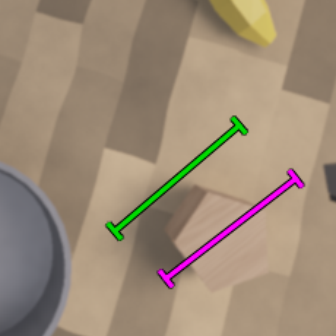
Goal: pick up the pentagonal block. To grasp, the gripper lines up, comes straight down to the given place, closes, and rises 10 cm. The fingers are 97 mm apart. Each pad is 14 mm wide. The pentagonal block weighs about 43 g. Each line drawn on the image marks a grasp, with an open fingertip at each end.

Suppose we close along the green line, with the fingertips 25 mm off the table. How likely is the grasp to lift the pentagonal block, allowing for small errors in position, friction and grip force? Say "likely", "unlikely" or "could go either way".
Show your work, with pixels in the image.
Open fingertips: (114, 231) and (239, 125)
Way in: clear.
Between the pads: nothing. They close 8 mm to the side of it.
Answer: unlikely
